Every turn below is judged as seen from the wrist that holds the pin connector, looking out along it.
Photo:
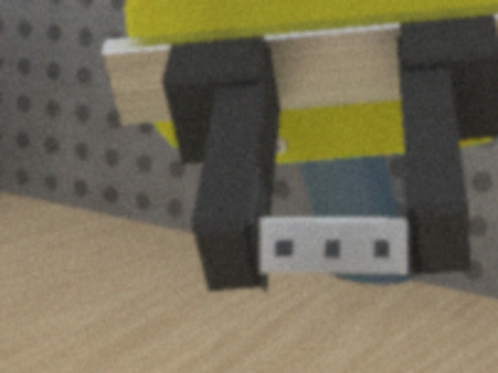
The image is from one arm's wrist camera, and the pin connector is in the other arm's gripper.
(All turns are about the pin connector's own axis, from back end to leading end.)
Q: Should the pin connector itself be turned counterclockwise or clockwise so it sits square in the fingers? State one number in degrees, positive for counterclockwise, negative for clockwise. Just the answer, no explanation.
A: -5

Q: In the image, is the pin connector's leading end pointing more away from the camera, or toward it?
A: Toward
